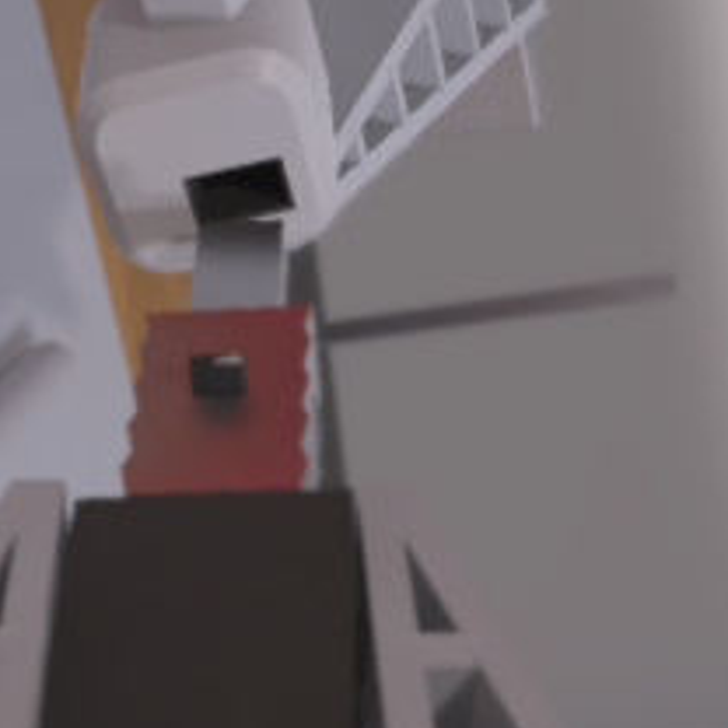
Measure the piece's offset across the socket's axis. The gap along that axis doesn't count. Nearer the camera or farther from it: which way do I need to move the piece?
Nearer the camera.
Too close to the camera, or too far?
Too far.
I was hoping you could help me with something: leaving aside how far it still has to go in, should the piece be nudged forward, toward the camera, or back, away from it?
forward
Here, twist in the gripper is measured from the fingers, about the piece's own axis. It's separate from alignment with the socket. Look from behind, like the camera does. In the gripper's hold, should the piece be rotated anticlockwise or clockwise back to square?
It should be rotated clockwise by 7 degrees.
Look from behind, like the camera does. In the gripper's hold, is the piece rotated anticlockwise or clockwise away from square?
It's rotated anticlockwise by 7 degrees.
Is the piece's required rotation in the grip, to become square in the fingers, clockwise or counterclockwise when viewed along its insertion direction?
Clockwise
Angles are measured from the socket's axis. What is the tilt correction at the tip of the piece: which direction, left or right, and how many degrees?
Left, 3°
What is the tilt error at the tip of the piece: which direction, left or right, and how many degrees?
Right, 3°
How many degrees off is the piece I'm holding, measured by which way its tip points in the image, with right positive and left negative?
3°
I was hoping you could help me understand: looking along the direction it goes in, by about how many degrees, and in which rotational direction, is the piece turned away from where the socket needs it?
9° clockwise
